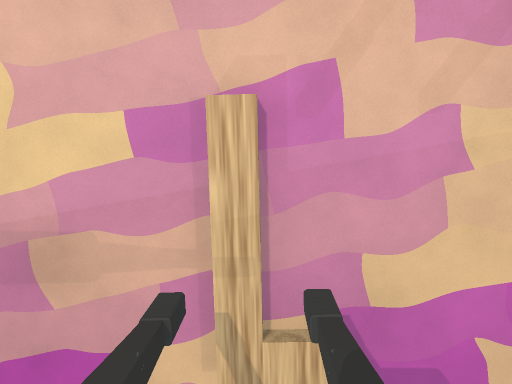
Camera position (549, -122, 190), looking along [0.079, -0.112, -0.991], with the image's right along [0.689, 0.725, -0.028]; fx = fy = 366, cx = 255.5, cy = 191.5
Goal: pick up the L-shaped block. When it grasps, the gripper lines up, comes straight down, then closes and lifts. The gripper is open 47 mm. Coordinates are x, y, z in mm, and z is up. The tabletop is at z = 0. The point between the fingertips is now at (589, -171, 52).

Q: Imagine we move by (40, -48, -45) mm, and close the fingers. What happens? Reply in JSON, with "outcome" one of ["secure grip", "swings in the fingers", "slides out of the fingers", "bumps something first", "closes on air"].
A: {"outcome": "bumps something first"}
